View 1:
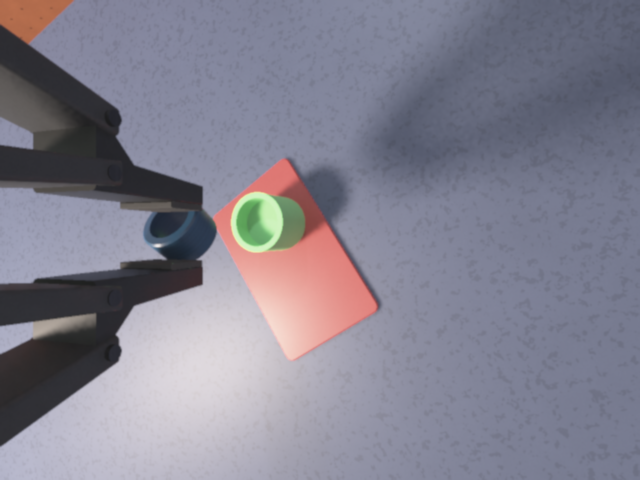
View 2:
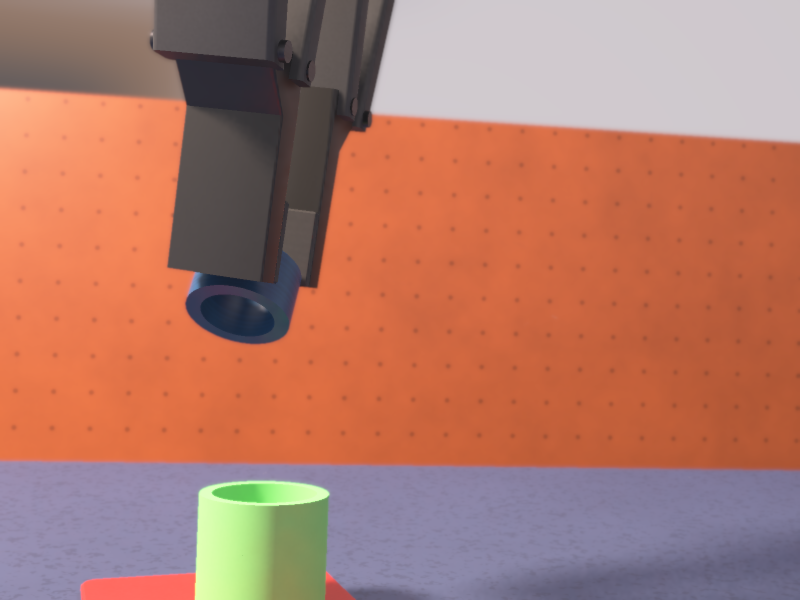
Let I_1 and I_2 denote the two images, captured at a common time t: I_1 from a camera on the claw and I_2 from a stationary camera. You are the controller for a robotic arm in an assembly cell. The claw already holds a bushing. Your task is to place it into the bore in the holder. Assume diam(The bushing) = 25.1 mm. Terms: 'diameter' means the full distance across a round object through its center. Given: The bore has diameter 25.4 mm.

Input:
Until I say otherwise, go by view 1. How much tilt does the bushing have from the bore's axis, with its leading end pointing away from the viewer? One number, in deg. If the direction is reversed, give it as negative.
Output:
-2
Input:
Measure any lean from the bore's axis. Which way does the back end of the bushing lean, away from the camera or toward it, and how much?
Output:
Away from the camera, 2 degrees.
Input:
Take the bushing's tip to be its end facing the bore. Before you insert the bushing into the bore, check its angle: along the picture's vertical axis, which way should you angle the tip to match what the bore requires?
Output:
Up
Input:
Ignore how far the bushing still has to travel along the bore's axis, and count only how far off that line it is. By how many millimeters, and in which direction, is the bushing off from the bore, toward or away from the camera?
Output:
5 mm away from the camera
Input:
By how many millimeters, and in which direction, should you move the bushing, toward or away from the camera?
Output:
5 mm toward the camera
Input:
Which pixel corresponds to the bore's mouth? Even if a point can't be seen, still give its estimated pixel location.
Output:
[256, 222]
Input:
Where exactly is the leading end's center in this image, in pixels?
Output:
[191, 239]
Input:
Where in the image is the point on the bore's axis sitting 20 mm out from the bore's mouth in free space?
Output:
[233, 220]
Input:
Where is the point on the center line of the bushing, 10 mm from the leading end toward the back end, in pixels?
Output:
[176, 225]
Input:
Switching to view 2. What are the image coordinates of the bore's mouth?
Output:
[264, 492]
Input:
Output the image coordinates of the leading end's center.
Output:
[237, 316]
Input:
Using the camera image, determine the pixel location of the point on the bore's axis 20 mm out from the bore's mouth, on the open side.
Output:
[267, 410]
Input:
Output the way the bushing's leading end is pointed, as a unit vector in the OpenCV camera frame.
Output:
[-0.14, 0.82, -0.55]
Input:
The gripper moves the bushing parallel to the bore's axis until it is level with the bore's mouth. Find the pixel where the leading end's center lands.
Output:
[230, 497]
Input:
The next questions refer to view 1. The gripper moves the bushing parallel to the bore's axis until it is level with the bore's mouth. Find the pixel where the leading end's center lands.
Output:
[247, 238]
